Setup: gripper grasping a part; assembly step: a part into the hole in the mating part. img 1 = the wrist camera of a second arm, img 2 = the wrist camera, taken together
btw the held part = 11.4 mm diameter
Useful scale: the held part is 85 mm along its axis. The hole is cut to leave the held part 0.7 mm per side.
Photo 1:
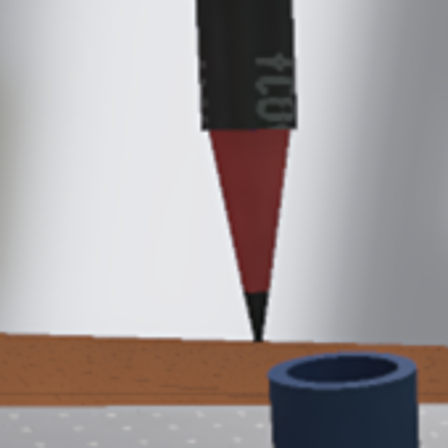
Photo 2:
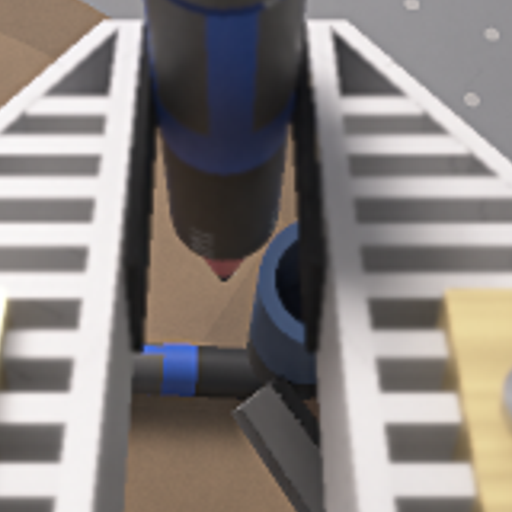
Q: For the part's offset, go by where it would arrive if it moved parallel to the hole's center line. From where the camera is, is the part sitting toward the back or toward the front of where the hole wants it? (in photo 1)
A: back
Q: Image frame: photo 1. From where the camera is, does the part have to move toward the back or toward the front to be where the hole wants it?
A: front
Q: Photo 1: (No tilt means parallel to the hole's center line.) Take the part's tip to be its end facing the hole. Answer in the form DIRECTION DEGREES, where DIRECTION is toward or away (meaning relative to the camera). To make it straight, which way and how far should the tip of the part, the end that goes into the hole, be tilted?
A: away 2
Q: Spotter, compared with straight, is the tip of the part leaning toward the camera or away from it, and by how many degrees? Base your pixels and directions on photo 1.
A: Toward the camera, 2°
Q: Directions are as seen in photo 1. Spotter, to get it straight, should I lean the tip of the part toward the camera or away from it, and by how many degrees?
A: Away from the camera, 2°
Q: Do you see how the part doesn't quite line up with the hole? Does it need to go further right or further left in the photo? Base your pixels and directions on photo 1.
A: It needs to go further right.
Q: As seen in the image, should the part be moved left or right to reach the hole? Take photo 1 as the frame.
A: Right
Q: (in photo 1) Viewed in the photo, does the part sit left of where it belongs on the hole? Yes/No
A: Yes
